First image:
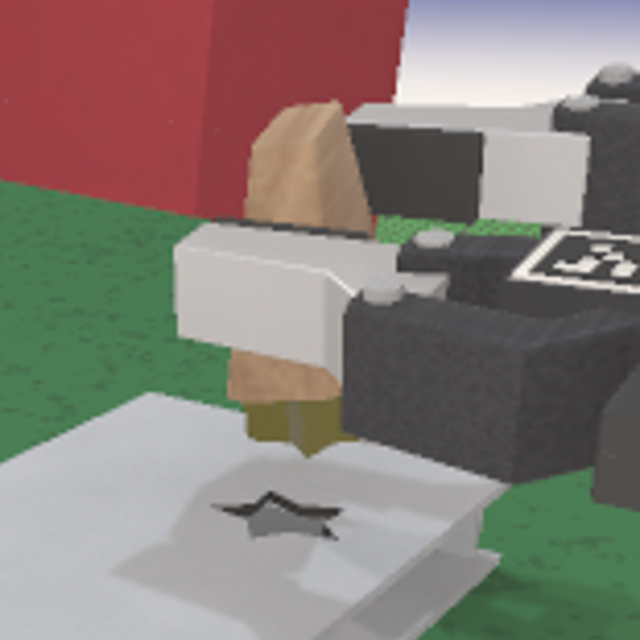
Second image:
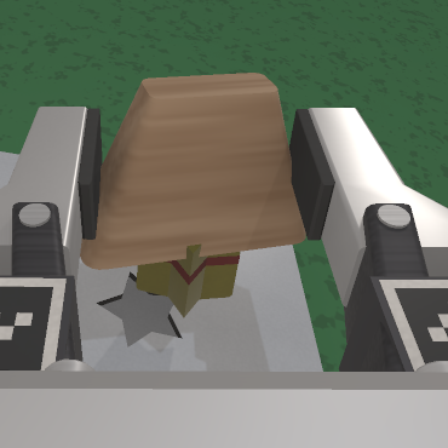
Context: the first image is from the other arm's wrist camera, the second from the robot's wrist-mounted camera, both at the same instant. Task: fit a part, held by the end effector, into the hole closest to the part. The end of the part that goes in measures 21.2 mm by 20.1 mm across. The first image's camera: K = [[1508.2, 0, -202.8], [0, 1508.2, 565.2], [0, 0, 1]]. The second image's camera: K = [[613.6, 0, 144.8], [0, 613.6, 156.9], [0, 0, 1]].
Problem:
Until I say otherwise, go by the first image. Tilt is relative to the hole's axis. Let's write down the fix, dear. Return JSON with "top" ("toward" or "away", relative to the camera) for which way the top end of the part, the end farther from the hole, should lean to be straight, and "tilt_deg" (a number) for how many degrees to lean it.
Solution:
{"top": "away", "tilt_deg": 4}
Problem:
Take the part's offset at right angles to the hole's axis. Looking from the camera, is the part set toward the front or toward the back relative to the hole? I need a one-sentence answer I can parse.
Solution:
It is set toward the back.
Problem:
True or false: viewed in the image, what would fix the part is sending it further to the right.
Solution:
False
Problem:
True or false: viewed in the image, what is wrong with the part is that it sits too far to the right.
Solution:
True
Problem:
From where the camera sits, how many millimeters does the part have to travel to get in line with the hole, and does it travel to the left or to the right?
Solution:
3.8 mm, to the left
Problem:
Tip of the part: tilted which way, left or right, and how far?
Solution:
10° to the right
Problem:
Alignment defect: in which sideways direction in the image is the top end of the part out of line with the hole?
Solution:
Left
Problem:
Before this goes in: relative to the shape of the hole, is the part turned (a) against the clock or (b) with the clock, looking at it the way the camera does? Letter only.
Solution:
a
